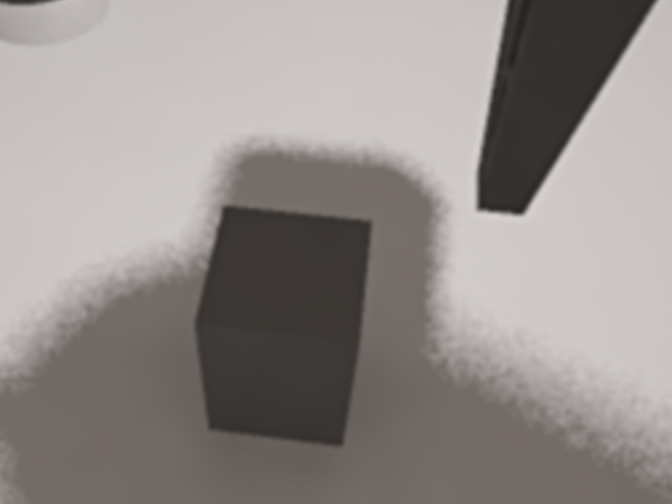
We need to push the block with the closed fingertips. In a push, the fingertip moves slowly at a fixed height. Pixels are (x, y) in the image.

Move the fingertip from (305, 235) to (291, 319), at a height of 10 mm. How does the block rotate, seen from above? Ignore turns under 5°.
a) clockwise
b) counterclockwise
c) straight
c
